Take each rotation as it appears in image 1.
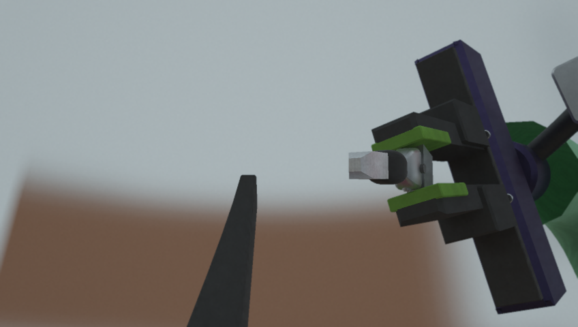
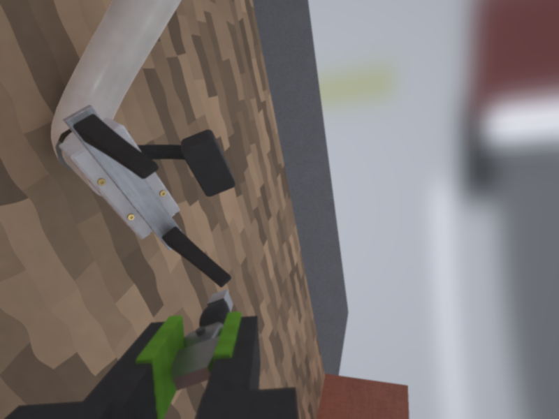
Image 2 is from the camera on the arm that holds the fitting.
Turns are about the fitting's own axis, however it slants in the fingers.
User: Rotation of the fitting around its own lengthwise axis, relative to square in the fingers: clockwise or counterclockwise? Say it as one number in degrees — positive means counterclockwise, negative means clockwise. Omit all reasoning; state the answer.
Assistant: -16.4
